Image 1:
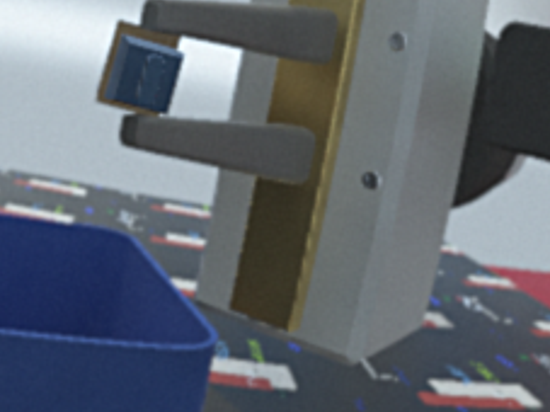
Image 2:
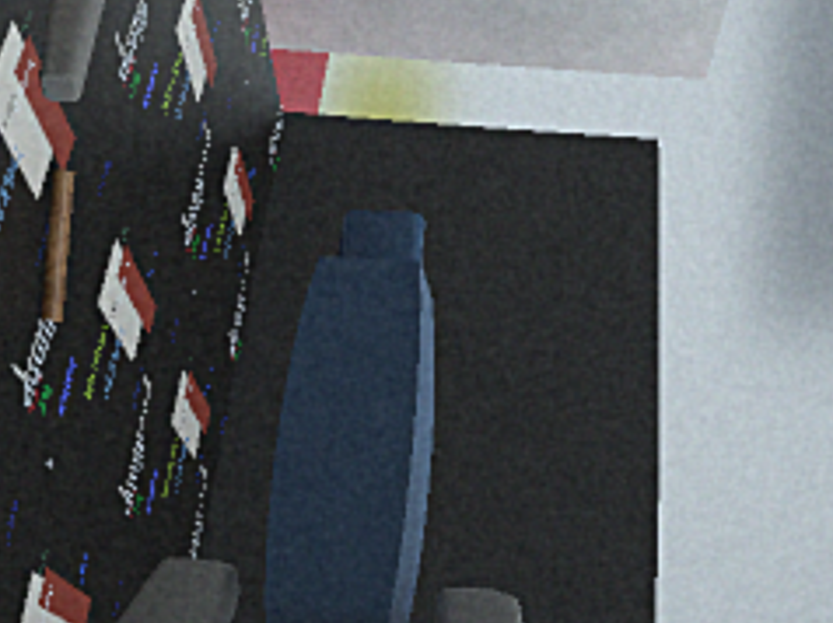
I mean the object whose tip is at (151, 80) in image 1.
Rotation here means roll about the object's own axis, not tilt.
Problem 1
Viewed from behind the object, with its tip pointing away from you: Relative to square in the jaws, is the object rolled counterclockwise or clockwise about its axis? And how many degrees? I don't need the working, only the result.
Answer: 5.5° counterclockwise
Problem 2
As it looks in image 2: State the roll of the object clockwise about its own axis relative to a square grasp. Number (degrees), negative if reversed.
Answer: -5.5
